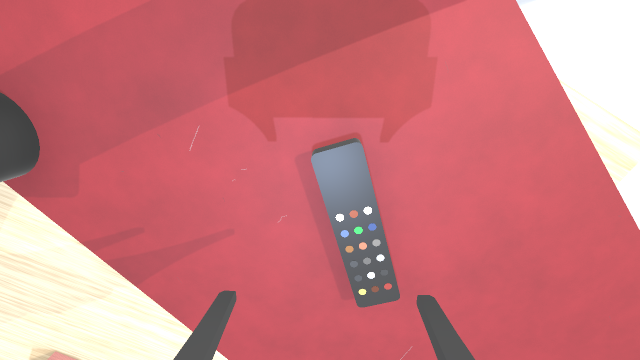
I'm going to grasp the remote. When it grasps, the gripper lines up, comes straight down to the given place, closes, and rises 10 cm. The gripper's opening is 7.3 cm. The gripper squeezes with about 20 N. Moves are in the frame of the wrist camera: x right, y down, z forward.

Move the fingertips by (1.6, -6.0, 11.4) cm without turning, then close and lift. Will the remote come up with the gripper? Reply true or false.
true

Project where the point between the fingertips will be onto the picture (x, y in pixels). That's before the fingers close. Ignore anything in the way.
(342, 163)
